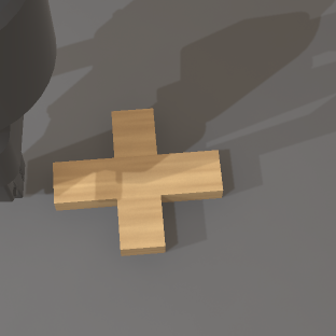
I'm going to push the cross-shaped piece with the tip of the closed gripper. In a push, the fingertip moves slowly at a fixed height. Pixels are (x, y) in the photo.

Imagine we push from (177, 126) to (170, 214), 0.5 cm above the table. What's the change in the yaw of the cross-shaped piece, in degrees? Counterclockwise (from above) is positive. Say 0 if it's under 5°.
-40
